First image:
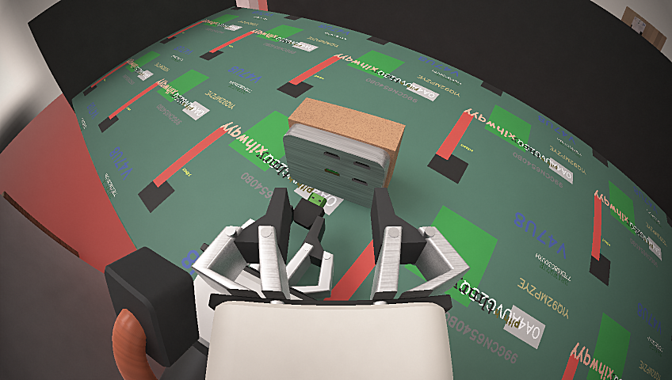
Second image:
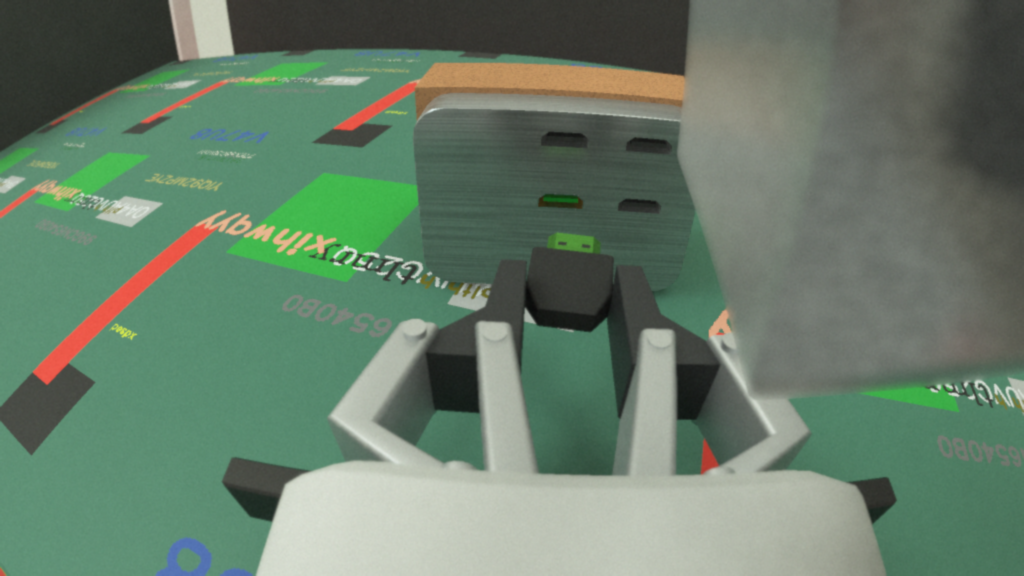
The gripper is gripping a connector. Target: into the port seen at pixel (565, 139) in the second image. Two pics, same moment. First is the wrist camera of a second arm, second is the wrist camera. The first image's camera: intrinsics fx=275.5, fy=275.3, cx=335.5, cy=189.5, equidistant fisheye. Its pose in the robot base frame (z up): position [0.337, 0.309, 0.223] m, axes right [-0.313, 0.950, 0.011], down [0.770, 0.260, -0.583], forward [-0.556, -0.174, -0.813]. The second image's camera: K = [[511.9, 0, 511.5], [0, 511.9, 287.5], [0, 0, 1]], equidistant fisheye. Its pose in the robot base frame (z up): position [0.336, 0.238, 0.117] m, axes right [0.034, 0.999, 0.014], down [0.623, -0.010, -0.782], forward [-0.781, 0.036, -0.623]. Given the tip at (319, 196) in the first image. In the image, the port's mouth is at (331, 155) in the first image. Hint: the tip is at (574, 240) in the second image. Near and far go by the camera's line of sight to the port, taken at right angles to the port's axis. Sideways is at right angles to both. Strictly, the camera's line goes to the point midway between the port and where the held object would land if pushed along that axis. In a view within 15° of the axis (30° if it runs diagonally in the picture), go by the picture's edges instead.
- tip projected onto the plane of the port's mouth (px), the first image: (334, 169)

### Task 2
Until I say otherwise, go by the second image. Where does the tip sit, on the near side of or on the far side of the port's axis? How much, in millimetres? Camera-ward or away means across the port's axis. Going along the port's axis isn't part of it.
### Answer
16.7 mm to the far side

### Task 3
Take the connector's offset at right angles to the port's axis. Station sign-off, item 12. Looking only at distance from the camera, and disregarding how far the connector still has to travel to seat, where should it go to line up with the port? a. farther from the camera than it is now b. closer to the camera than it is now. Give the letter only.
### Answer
b

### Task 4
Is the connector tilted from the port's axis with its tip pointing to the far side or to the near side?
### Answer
near side

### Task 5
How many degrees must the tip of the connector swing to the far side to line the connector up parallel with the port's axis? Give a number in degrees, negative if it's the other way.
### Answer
8.4
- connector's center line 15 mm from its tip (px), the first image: (309, 211)
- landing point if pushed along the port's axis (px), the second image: (570, 188)
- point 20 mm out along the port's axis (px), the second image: (567, 167)

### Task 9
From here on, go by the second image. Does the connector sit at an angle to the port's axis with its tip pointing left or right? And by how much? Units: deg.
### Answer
7.3° right

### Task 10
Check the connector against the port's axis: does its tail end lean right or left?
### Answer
left
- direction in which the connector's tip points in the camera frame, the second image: [0.16, -0.73, 0.66]
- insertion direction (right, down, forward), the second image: [0.06, -0.62, 0.78]

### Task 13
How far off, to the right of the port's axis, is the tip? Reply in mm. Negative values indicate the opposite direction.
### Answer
0.3

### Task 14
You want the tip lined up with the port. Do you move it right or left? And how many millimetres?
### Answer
0.3 mm left
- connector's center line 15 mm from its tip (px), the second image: (570, 280)
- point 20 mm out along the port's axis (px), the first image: (321, 172)

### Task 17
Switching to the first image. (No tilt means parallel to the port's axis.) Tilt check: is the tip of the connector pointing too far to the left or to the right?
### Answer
right
